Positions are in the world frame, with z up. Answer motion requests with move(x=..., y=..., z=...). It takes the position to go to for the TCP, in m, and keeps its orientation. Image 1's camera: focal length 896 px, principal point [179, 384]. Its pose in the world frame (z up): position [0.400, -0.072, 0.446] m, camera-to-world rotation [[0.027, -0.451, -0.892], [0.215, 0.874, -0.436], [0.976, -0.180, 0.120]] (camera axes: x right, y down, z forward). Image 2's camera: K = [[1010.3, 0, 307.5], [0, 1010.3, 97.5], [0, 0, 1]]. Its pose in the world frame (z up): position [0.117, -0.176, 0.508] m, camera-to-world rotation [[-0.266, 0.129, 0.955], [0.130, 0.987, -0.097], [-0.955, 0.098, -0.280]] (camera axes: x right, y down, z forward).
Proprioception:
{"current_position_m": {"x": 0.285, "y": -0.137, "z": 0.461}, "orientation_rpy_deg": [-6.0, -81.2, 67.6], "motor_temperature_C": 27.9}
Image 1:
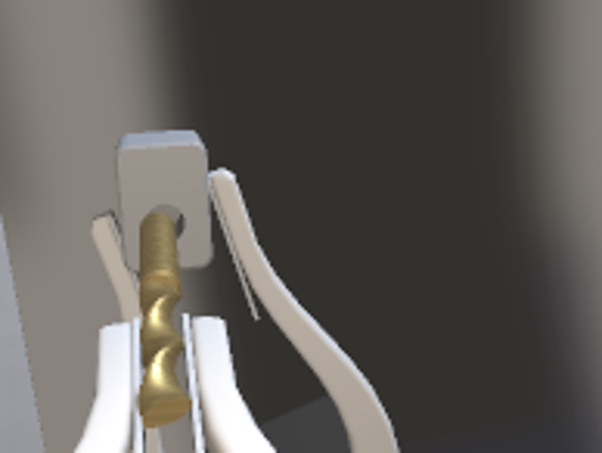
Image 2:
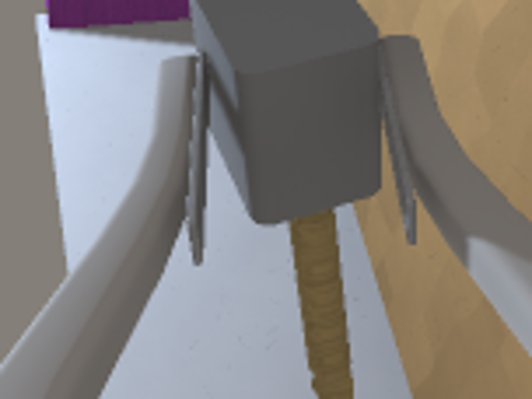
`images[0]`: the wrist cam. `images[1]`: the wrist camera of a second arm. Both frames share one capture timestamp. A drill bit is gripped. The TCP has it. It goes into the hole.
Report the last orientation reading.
[-6.0, -81.2, 67.6]
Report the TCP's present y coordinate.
-0.137
